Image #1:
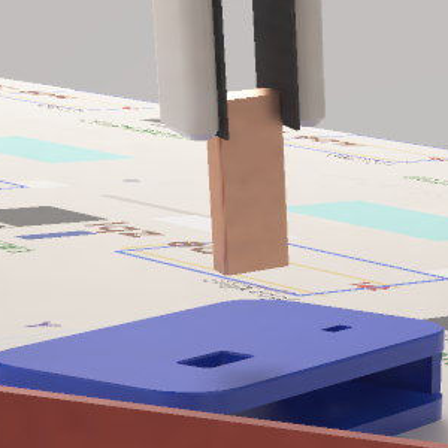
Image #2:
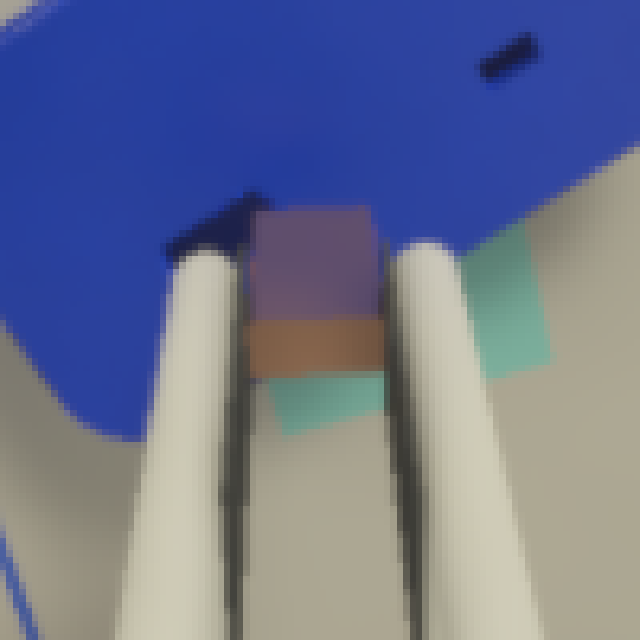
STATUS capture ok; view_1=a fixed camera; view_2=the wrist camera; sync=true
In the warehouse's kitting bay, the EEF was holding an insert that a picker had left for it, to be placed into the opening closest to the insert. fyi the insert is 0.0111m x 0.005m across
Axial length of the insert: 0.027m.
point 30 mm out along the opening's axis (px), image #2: (244, 338)
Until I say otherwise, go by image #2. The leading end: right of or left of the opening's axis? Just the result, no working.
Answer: right
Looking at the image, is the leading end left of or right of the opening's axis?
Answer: right
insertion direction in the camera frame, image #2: [-0.01, -0.37, 0.93]
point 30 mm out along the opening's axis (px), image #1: (216, 164)
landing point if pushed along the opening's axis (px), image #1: (250, 350)
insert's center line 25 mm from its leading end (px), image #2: (315, 337)
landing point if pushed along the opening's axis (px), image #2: (298, 199)
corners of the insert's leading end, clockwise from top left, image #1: (212, 268), (276, 258), (290, 265), (225, 276)
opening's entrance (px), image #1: (215, 359)
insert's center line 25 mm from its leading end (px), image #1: (243, 108)
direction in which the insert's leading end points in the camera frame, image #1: [0.01, 0.93, 0.37]
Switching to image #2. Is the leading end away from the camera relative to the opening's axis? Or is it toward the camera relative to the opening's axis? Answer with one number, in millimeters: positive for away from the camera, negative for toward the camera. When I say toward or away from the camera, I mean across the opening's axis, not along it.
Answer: -2
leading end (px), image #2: (312, 233)
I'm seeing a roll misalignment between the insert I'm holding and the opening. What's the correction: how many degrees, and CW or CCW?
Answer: 30° CCW
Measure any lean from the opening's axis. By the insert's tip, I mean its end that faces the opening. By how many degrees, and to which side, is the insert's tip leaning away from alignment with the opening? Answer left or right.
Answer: 7 degrees, right
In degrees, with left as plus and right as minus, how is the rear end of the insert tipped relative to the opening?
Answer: +7°
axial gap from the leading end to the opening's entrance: 13 mm
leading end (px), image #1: (251, 267)
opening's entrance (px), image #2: (223, 245)
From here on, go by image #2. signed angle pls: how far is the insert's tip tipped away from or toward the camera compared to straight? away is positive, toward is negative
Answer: -3°
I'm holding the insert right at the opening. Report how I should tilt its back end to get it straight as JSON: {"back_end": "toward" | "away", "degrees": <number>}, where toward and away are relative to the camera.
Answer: {"back_end": "toward", "degrees": 3}
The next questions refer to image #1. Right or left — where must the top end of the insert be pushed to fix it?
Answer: It must be pushed to the right.
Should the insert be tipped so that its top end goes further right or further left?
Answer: right
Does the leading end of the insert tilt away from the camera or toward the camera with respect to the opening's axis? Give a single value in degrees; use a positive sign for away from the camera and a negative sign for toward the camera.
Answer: +6
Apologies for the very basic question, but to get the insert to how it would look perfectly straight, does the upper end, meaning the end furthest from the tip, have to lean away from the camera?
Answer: Yes
